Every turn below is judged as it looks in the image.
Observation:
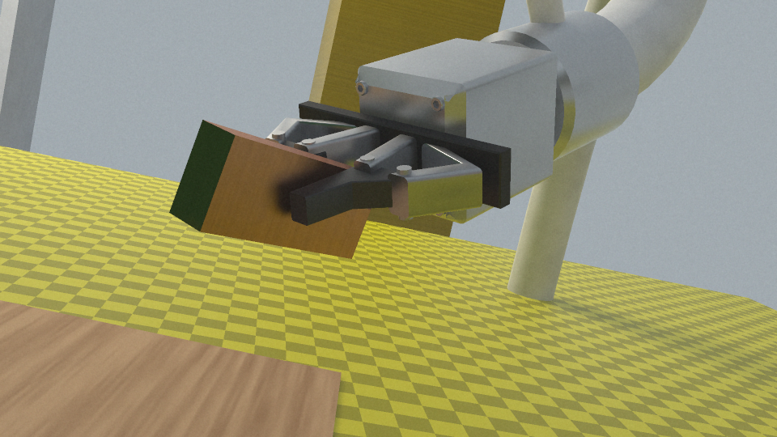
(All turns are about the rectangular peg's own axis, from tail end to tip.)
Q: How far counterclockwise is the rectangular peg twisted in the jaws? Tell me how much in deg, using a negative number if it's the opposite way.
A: -6
